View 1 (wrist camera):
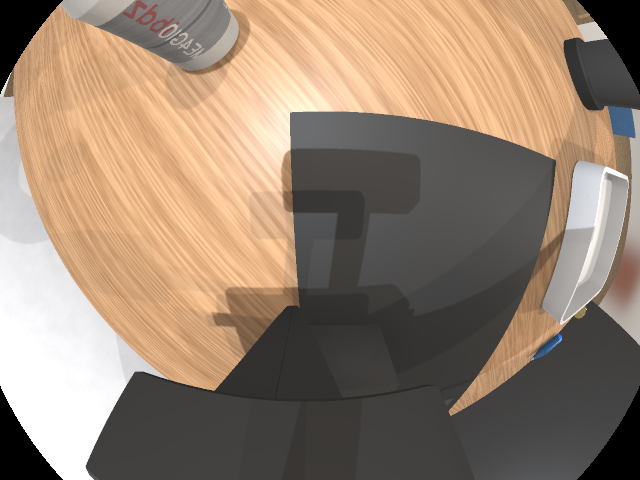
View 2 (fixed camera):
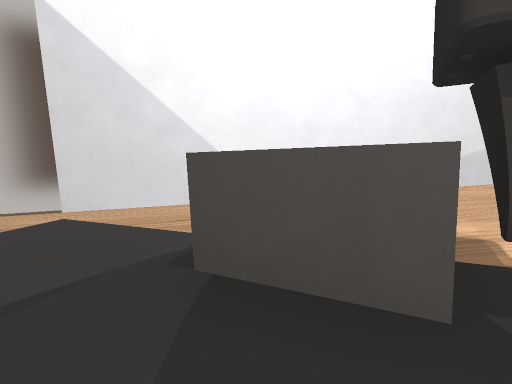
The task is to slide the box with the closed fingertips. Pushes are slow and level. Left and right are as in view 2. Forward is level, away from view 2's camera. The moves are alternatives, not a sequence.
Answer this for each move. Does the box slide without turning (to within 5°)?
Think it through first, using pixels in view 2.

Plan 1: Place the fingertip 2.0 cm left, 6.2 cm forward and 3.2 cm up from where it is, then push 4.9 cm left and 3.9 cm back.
Center of mass: (320, 205)
Path: (397, 161) to (336, 168)
Looking along the push, its line passes 0.2 cm right of the center of mass.
That leaves almost no lever to turn it.
Answer: Yes.

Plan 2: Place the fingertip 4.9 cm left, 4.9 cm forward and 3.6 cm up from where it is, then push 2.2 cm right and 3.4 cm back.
Center of mass: (320, 205)
Path: (357, 158) to (429, 158)
Looking along the push, its line passes 4.4 cm left of the center of mass.
Pushing on the left turns it clockwise.
Answer: No.

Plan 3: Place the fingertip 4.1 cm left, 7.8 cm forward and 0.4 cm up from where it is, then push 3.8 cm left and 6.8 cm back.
Center of mass: (320, 205)
Path: (354, 202) to (318, 231)
The line of the push goes through the center of mass.
That leaves almost no lever to turn it.
Answer: Yes.

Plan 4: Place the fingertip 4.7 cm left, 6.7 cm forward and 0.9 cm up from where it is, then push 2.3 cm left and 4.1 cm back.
Center of mass: (320, 205)
Path: (350, 199) to (330, 213)
The line of the push goes through the center of mass.
That leaves almost no lever to turn it.
Answer: Yes.

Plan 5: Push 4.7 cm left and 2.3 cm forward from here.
Center of mass: (320, 205)
Path: (510, 240) to (378, 230)
Looking along the push, its line passes 2.3 cm right of the center of mass.
Pushing on the right turns it counterclockwise.
Answer: No.

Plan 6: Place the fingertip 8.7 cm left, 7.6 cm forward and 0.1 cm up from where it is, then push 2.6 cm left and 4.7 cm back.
Center of mass: (320, 205)
Path: (288, 210) to (248, 229)
Looking along the push, its line passes 3.9 cm right of the center of mass.
Pushing on the right turns it counterclockwise.
Answer: No.
